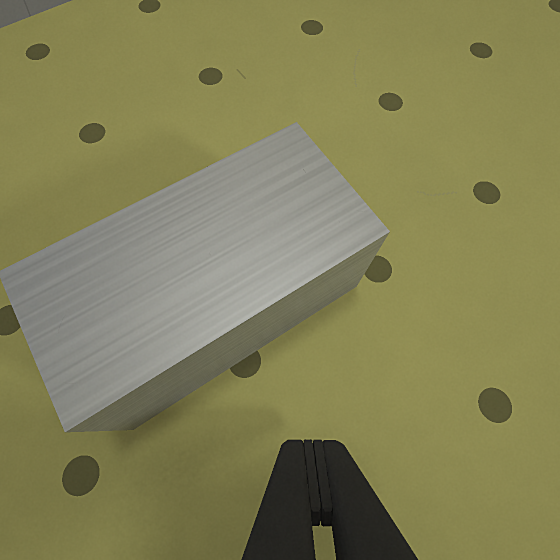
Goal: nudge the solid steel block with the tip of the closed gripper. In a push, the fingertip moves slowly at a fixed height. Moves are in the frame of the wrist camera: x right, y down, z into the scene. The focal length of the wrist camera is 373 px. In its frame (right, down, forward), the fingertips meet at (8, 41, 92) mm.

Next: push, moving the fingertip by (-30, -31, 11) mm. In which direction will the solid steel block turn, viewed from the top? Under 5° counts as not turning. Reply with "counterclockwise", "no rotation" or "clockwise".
clockwise
